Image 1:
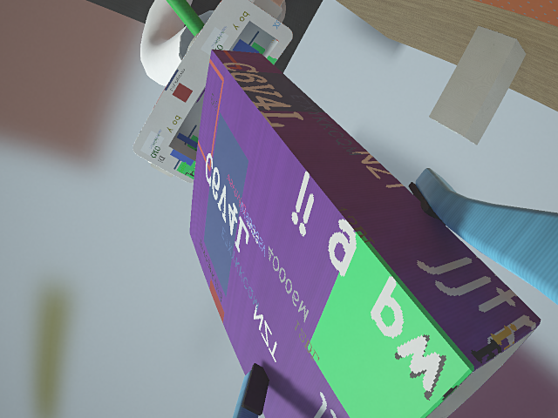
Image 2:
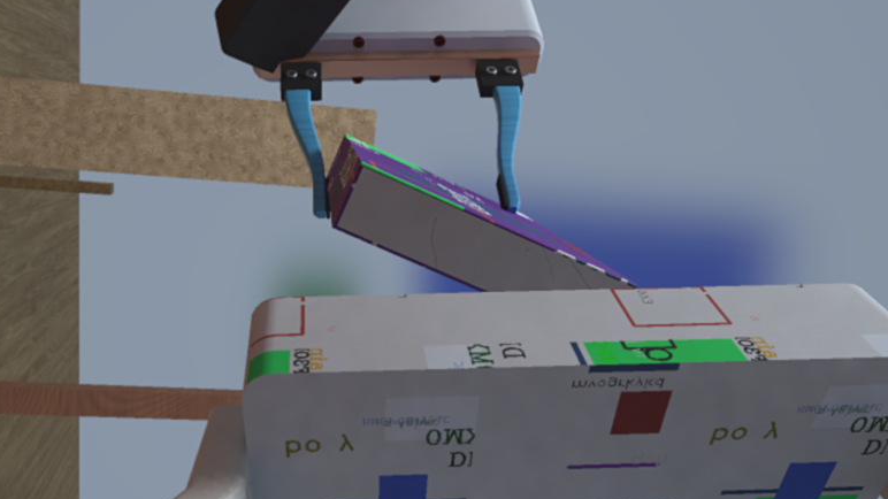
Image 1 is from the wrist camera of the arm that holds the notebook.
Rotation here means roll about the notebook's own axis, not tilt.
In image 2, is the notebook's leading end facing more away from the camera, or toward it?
Toward
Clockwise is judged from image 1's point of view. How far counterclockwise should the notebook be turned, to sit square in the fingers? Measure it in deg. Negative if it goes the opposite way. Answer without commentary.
-24.8
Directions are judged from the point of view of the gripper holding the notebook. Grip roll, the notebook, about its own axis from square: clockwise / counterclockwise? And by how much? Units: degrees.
24.8° counterclockwise
